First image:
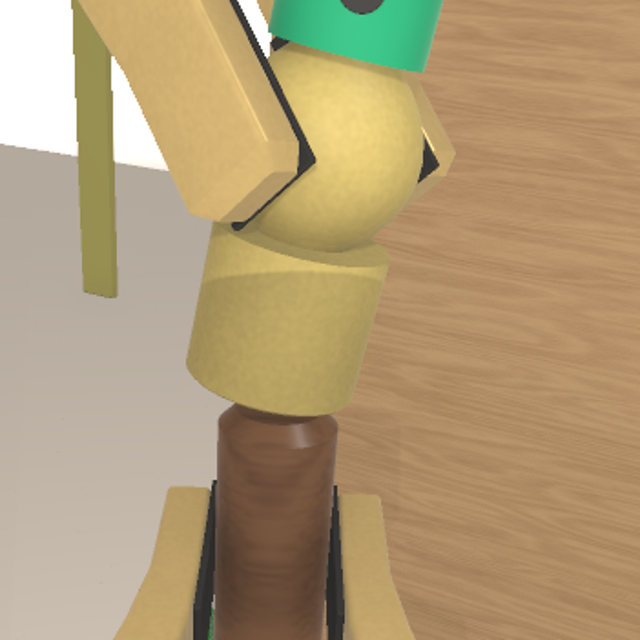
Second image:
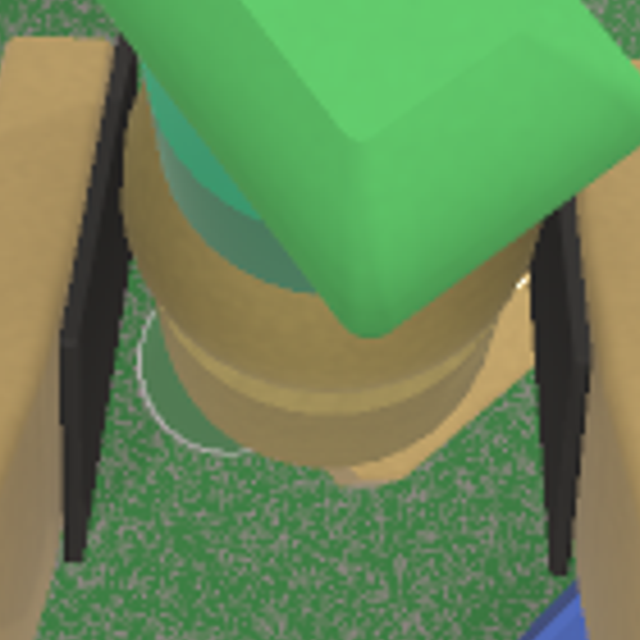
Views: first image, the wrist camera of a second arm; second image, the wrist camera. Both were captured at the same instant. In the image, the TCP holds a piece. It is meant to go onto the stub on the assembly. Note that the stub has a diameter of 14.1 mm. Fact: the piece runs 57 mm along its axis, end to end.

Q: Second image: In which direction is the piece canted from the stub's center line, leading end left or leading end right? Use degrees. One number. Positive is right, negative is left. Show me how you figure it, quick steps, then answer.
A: Leading end at (329, 301)
50 mm back along its center line: (340, 23)
If it were straight, that would be at (461, 199)
The difference has a component of 119.8 px left
At about 24.67 px/mm, that's 119.8 / 24.67 = 4.9 mm
Its rear end leans asin(4.9 / 50) = 6° that way, so its leading end points right
Answer: 6
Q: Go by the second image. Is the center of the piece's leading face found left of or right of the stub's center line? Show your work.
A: Leading end at (329, 301), stub at (337, 268)
Gap along the axis ≈ 2.7 mm
Pushed straight on, it lands at (324, 305)
Its miss has a component of 12.1 px left
Scale that way ≈ 16.43 px/mm
Offset = 12.1 / 16.43 = 0.7 mm
Answer: Left
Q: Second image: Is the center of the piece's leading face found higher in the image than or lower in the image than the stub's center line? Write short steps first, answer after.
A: Leading end at (329, 301), stub at (337, 268)
Gap along the axis ≈ 2.7 mm
Pushed straight on, it lands at (324, 305)
Its miss has a component of 37.1 px down in the image
Scale that way ≈ 16.57 px/mm
Offset = 37.1 / 16.57 = 2.2 mm
Answer: Lower
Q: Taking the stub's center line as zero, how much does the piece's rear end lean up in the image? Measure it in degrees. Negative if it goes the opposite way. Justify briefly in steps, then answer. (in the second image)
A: Leading end at (329, 301)
50 mm back along its center line: (340, 23)
If it were straight, that would be at (461, 199)
The difference has a component of 175.5 px up in the image
At about 24.6 px/mm, that's 175.5 / 24.6 = 7.1 mm
Its rear end leans asin(7.1 / 50) = 8° that way, so its leading end points down in the image
Answer: 8
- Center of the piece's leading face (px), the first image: (269, 378)
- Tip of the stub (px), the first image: (279, 407)
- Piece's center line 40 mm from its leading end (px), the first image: (354, 16)
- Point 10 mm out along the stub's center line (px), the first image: (283, 325)
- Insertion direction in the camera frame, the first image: [-0.06, 0.91, 0.41]
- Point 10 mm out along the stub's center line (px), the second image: (356, 251)
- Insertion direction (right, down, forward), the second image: [-0.17, 0.22, 0.96]
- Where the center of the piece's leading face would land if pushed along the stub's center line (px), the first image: (268, 400)
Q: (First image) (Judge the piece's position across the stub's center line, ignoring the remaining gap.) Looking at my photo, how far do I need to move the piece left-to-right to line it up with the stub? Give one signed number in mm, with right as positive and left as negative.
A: +1.2 mm
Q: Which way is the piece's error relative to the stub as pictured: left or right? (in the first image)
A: Left
